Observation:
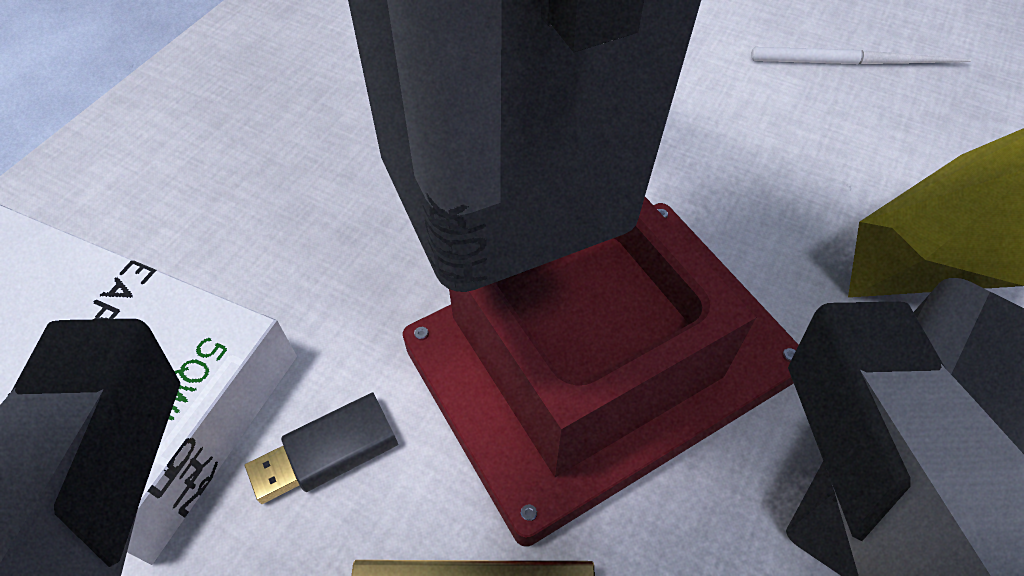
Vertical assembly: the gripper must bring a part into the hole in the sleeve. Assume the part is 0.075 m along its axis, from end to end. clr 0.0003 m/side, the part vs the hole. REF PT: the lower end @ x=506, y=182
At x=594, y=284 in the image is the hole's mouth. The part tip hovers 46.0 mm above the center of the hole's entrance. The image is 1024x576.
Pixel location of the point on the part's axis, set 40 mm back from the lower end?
x=508, y=24
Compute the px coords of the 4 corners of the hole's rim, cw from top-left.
x=482, y=260, x=614, y=197, x=713, y=308, x=570, y=387
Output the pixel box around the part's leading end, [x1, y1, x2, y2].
[376, 87, 644, 298]
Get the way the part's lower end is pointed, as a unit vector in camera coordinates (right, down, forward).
[-0.02, 0.51, 0.86]
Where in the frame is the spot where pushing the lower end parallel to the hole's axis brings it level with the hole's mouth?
x=508, y=300
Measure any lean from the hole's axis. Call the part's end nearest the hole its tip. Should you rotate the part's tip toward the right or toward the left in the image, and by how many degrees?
Toward the right, 2°
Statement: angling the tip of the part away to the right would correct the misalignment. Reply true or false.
true
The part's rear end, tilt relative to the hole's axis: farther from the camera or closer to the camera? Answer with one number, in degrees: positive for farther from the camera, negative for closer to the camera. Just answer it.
-3
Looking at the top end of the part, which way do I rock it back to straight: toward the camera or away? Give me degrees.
Away from the camera, 3°
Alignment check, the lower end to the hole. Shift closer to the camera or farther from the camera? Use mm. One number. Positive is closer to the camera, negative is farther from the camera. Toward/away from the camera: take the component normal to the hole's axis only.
-7
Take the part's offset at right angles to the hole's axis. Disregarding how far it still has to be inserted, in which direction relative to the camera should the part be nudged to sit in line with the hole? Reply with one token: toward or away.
away
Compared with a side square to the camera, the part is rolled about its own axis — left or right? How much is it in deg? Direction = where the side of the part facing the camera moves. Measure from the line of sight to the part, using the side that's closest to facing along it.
right, 25°
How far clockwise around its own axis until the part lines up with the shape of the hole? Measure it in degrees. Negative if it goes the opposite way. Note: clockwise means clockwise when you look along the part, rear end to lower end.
-6
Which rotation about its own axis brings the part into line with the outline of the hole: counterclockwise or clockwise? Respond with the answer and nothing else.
counterclockwise
